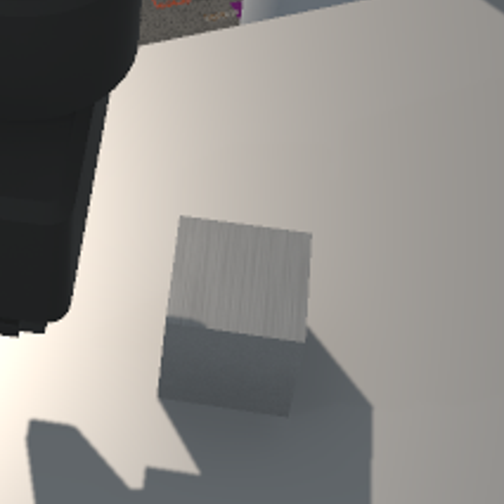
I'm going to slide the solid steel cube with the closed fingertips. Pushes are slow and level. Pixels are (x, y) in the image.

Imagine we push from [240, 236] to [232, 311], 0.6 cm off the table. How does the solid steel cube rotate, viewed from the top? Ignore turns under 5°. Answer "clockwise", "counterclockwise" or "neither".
neither
